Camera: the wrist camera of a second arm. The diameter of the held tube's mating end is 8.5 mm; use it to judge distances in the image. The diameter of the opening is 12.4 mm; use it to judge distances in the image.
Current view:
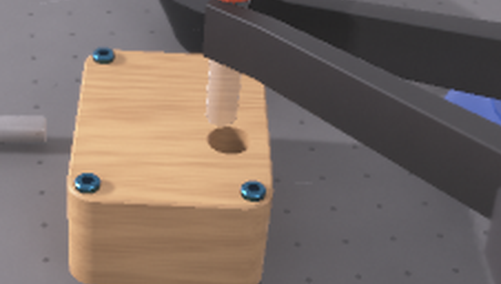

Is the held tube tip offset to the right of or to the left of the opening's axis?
left

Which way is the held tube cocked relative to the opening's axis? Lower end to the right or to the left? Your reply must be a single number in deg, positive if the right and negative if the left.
0

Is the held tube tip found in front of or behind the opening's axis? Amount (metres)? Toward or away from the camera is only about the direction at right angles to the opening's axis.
0.0051 m in front

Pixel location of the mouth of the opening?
(229, 140)

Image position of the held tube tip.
(221, 117)

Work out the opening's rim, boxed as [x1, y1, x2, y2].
[207, 126, 251, 154]

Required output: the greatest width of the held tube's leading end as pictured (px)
28

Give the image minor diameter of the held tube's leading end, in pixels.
17

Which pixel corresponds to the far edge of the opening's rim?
(230, 126)

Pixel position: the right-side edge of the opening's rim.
(251, 142)

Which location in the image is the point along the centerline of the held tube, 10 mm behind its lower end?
(223, 87)

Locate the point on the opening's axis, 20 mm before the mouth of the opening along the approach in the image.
(235, 80)

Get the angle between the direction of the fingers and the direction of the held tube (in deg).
89

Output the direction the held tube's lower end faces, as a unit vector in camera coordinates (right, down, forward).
[-0.06, 0.76, 0.64]

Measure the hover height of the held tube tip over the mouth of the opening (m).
0.0112

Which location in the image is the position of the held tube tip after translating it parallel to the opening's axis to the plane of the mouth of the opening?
(218, 150)
